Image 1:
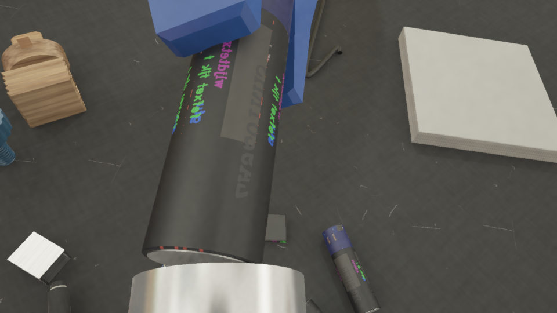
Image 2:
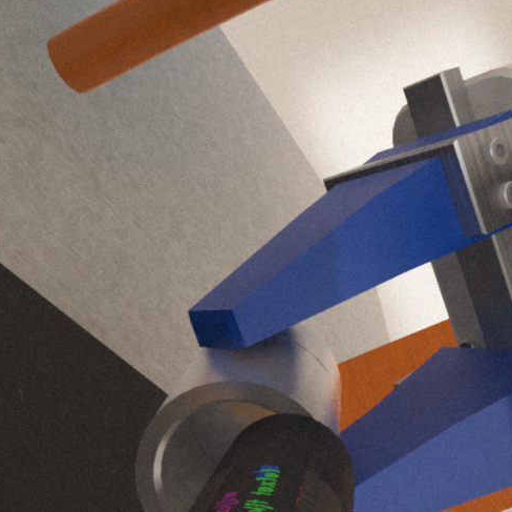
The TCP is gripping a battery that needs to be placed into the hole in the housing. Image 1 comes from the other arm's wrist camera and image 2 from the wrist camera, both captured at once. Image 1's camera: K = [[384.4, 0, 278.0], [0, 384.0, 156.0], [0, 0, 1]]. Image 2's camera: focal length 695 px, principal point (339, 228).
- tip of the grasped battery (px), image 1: (202, 264)
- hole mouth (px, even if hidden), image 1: (220, 280)
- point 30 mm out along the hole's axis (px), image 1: (225, 128)
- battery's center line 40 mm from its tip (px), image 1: (240, 60)
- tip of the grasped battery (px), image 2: (288, 479)
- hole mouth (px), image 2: (235, 477)
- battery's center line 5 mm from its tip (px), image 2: (283, 494)
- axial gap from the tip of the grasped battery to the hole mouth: 1 mm
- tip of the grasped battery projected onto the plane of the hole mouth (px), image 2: (289, 474)
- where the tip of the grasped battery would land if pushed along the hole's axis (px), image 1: (201, 273)
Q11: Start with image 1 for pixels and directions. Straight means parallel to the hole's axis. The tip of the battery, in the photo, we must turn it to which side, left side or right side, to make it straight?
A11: right
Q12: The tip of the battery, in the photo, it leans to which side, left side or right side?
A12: left
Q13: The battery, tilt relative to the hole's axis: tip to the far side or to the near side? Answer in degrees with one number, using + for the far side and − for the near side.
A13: 2
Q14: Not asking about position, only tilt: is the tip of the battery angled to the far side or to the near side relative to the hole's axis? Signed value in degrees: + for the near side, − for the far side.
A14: -2
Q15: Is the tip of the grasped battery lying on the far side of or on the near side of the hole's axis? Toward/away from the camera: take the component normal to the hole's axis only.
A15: near side
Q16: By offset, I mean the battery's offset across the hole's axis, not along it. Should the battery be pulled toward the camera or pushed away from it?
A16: pushed
